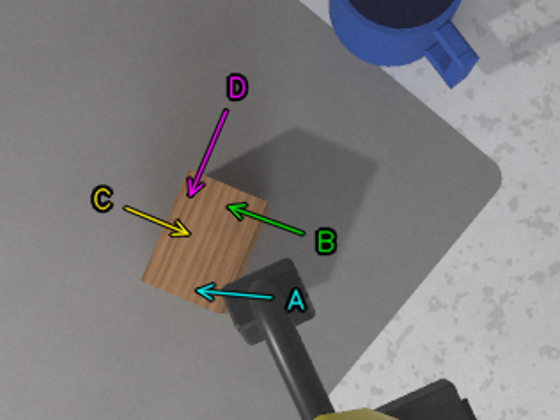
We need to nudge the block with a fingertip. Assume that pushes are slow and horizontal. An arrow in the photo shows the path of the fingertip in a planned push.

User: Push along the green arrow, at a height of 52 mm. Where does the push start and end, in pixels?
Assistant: From (302, 233) to (229, 206)

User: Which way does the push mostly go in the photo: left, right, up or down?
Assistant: left

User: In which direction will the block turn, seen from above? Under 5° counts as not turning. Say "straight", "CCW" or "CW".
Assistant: CCW
